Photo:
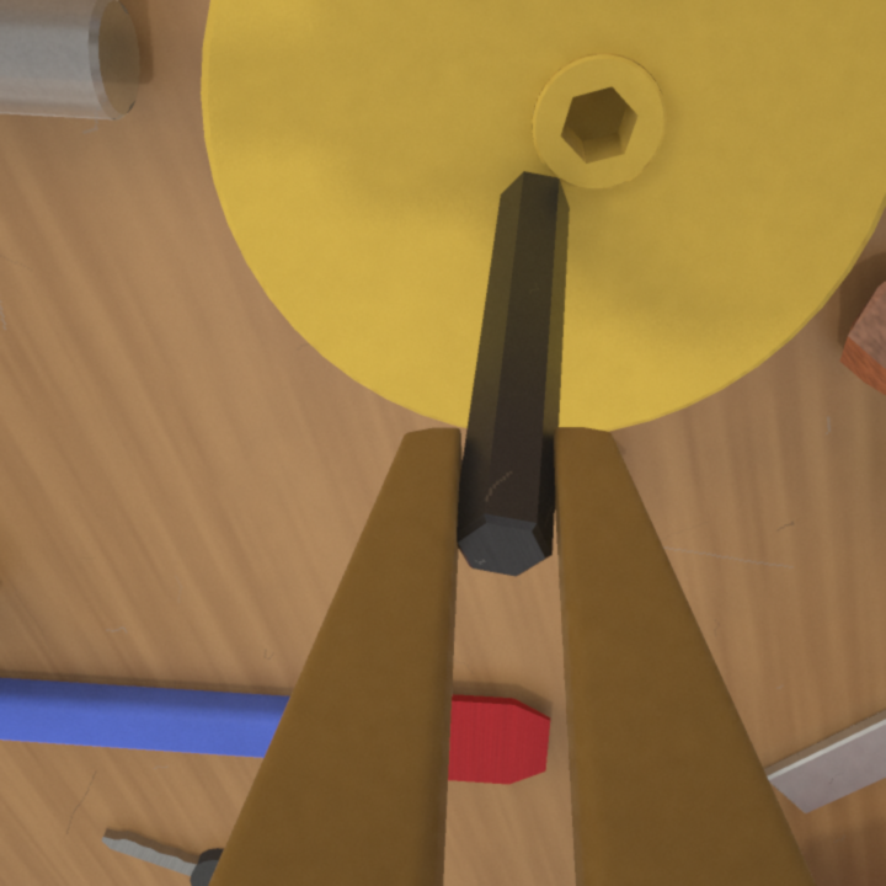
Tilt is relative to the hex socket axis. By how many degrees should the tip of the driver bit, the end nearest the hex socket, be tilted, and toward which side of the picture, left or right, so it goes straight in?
5° to the left
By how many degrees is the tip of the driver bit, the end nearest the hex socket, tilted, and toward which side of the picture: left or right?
5° to the right
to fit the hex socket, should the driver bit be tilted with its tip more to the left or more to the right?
left
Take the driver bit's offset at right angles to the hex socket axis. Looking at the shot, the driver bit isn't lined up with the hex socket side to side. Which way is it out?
Left
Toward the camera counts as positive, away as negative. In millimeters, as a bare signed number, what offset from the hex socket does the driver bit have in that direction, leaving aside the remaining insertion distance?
-7.7
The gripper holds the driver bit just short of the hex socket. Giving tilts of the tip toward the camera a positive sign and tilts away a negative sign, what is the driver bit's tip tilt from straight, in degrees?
+13°
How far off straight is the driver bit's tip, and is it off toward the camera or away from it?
13°, toward the camera
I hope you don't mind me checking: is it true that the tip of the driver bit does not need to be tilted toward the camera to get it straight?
Yes
